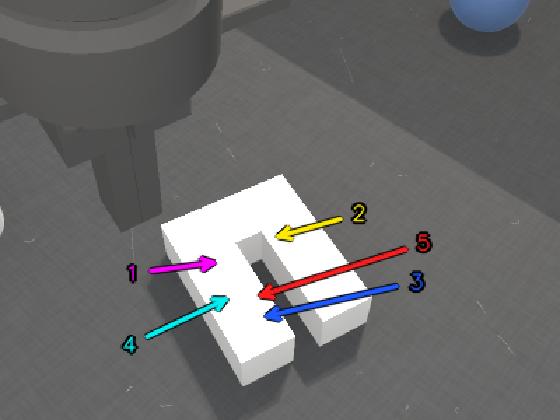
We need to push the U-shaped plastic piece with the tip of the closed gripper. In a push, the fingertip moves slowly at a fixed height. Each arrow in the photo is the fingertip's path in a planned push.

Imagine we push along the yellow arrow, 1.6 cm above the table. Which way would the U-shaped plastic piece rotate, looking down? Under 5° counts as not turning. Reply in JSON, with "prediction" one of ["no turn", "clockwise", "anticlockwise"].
{"prediction": "anticlockwise"}

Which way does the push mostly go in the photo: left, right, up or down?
left

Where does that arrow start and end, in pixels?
From [340, 219] to [278, 236]
